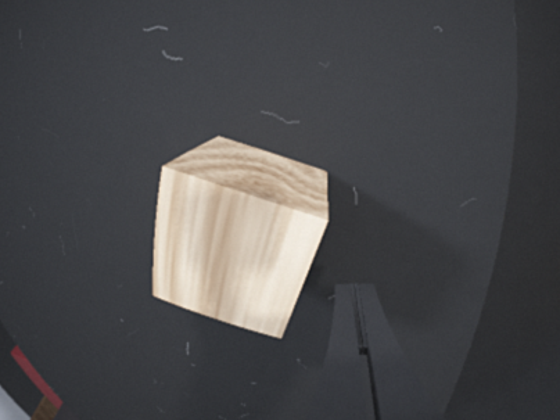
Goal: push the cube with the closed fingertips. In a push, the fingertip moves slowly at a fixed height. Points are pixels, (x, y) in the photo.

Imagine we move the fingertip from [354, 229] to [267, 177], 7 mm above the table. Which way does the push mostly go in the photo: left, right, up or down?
left

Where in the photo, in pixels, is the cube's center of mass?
[243, 228]

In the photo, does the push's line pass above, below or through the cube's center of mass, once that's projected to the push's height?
Above it

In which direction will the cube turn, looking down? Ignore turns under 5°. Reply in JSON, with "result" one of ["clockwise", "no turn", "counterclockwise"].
{"result": "counterclockwise"}
